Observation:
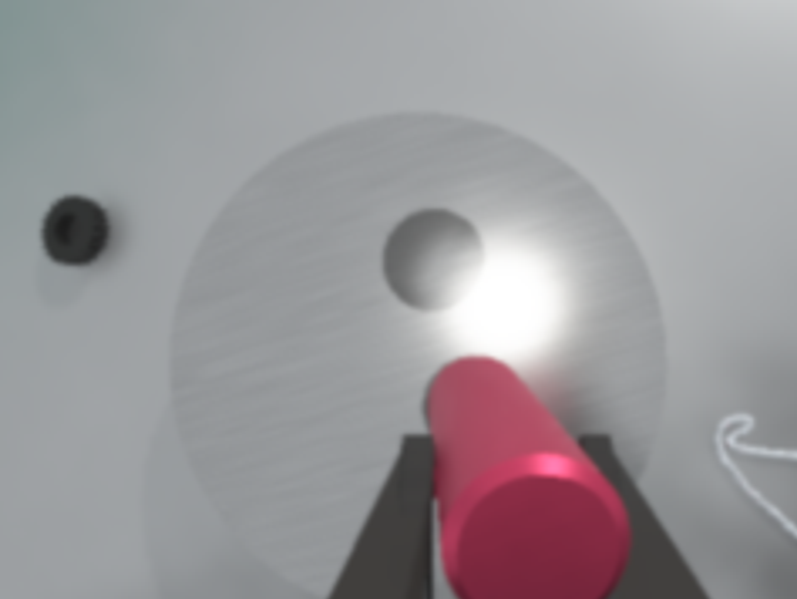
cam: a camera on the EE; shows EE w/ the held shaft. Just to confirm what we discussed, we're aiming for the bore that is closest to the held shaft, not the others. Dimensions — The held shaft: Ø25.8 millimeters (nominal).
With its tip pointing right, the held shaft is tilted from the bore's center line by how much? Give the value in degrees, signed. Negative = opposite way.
-10

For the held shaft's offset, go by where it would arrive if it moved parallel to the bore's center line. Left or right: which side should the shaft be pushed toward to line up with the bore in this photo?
left

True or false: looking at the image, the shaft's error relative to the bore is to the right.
True

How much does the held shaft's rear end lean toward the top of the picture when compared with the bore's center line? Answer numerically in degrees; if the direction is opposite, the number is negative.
-6

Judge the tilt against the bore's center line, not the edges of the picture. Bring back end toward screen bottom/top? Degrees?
Toward screen top, 6°

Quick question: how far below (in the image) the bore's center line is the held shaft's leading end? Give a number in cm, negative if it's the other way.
-0.3

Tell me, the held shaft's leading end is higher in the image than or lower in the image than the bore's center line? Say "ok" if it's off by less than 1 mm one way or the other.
Higher
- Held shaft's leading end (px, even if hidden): [476, 401]
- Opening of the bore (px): [474, 407]
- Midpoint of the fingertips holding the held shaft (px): [506, 451]
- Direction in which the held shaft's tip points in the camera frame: [-0.03, -0.26, 0.97]
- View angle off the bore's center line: 7°

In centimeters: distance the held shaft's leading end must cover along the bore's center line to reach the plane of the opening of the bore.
Hard to tell from nearly end-on: roughly 0.9 to 3.3 cm. A side view would help.
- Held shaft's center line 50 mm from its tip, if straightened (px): [452, 418]
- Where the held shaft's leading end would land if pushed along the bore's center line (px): [482, 397]
